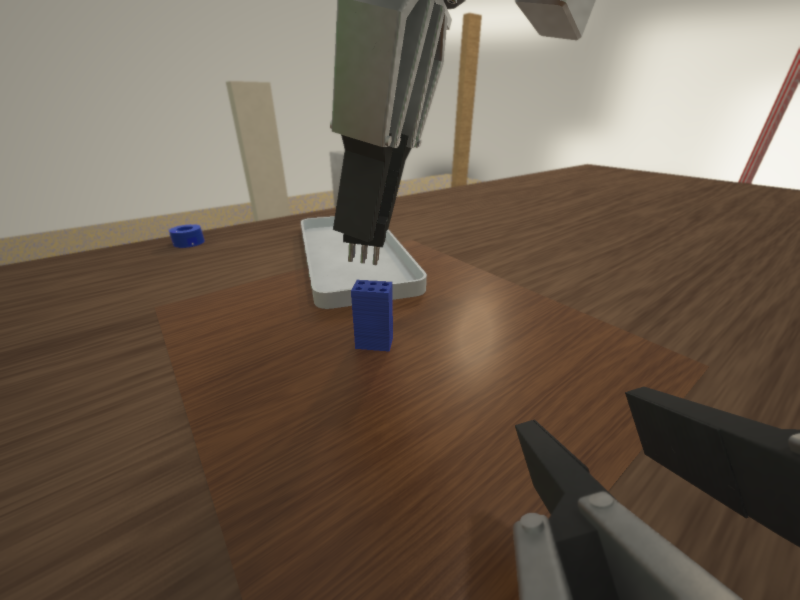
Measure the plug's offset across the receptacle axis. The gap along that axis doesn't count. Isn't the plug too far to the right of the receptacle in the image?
No

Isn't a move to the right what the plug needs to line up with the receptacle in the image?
Yes

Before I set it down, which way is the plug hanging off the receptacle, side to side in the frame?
Left

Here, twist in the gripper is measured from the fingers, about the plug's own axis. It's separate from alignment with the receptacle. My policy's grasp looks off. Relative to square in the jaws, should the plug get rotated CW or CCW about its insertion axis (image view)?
CW

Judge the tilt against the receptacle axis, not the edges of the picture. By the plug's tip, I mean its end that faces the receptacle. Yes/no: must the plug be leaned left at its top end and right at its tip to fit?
yes

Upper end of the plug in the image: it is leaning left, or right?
right

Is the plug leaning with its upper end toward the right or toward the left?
Its upper end is leaning toward the right.

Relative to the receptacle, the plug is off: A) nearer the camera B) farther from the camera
B

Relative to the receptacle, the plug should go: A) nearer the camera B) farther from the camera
A
